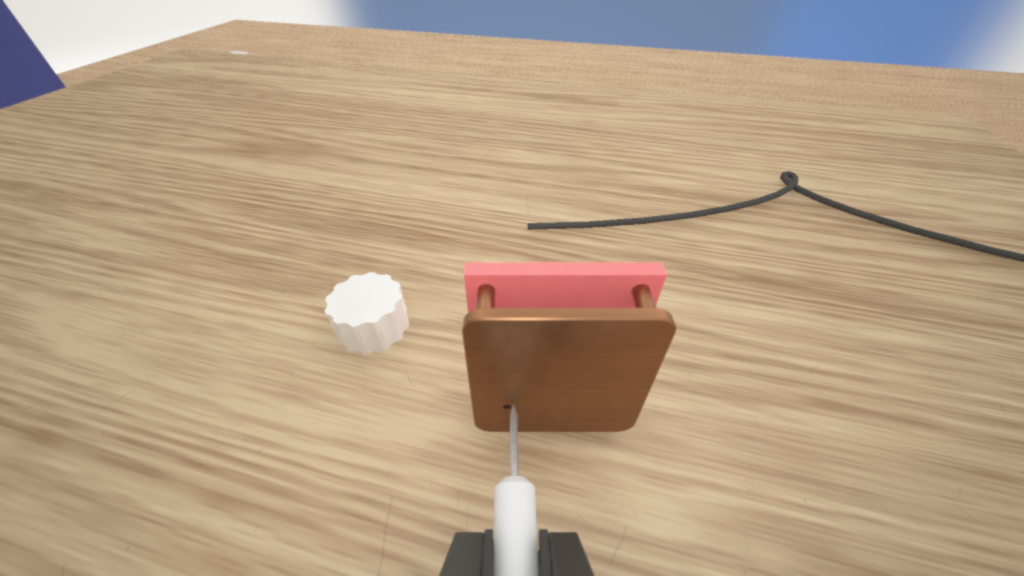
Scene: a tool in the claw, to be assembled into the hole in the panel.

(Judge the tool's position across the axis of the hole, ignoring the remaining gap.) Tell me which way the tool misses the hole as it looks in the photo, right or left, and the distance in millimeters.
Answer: Right, 2 millimeters

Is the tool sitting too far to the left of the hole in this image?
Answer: No

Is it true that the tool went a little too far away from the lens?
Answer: No

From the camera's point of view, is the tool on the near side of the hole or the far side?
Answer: The near side.

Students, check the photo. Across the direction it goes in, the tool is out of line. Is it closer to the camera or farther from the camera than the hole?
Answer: Closer

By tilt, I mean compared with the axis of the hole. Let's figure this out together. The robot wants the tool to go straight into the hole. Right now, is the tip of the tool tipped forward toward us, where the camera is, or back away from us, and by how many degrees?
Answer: Forward toward us, 3 degrees.

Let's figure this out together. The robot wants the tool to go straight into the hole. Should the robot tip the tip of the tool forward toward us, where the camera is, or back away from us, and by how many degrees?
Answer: Back away from us, 3 degrees.

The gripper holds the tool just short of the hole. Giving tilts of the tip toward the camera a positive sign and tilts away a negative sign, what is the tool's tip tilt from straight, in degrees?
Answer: +3°
